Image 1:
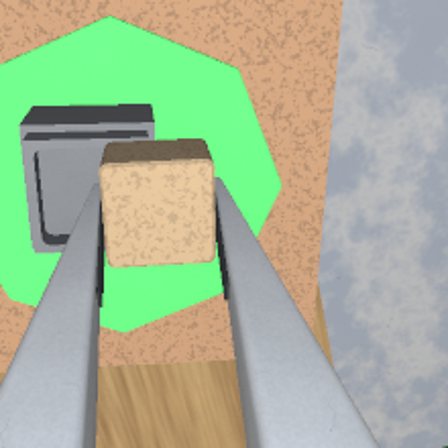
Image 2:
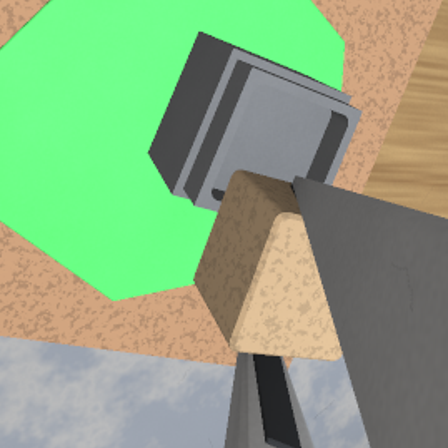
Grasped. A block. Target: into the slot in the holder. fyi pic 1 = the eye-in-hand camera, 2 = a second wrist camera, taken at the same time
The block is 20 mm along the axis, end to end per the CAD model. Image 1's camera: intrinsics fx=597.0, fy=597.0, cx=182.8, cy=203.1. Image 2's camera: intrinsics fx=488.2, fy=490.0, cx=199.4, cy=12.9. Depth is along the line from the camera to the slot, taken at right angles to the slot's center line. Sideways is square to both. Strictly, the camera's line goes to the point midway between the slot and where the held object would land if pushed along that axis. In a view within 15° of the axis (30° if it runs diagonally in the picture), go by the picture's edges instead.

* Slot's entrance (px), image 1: (89, 197)
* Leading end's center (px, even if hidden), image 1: (157, 187)
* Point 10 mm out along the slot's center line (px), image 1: (87, 211)
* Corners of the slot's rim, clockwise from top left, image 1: (32, 149), (139, 146), (142, 241), (42, 245)
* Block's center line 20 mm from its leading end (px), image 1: (159, 216)
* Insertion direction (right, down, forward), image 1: [-0.08, -0.37, 0.93]
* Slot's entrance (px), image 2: (282, 156)
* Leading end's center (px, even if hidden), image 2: (261, 234)
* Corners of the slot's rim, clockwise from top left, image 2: (257, 81), (351, 117), (306, 224), (208, 198)
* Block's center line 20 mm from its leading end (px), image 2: (312, 291)
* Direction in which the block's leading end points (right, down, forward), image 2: [-0.35, -0.11, 0.93]
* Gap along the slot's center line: 0.7 mm
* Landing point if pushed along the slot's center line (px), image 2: (260, 233)
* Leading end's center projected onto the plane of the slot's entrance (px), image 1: (157, 186)

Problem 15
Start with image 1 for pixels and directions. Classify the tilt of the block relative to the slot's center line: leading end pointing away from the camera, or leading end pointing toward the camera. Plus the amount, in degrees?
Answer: Away, 1°

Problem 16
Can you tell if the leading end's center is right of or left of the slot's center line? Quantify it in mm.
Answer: Right, 17.9 mm

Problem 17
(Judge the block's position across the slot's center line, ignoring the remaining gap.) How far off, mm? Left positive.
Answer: -17.9 mm

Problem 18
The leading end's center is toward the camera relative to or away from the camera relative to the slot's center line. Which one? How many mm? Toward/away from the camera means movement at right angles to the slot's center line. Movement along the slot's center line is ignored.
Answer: Toward, 3.4 mm

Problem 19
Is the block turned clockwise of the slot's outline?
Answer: No.

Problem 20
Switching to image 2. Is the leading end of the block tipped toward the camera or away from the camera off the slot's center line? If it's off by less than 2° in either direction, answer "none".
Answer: none

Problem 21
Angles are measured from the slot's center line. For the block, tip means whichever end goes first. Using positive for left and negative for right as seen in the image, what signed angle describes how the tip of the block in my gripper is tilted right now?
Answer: 2°
